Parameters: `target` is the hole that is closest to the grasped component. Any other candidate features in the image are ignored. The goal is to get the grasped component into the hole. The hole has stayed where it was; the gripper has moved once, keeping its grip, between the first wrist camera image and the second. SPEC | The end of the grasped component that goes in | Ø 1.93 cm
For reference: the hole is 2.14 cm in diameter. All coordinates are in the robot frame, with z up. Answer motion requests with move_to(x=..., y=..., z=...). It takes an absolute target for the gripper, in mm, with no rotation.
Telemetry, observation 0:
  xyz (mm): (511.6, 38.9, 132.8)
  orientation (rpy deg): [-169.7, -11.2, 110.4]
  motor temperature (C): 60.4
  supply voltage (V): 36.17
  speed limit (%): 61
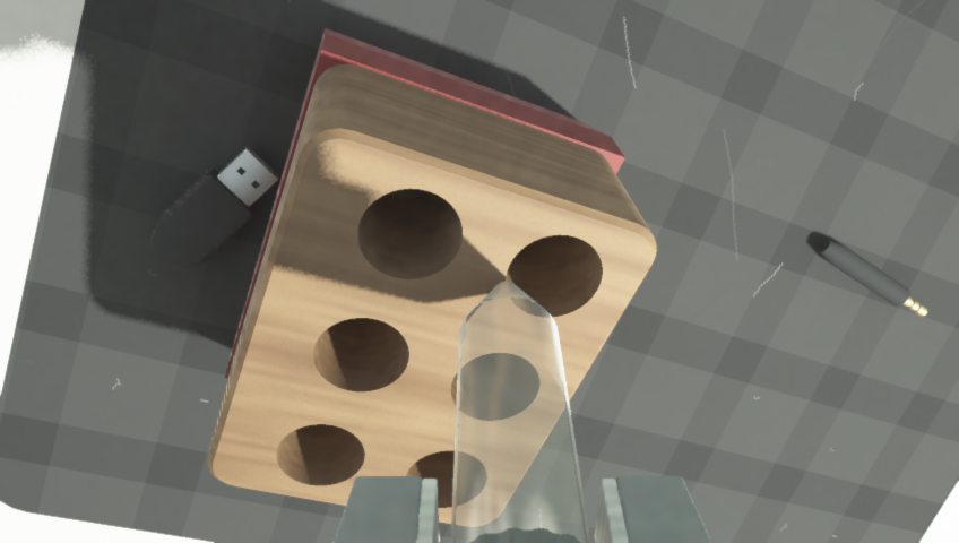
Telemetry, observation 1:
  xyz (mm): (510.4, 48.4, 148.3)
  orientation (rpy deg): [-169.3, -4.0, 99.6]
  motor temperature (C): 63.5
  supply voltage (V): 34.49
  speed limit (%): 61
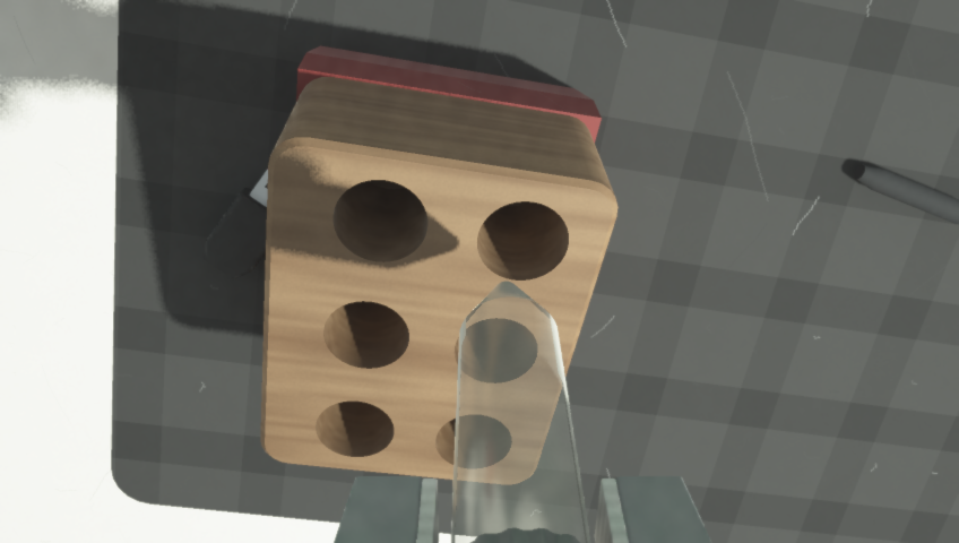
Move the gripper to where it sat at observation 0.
move_to(x=511.6, y=38.9, z=132.8)
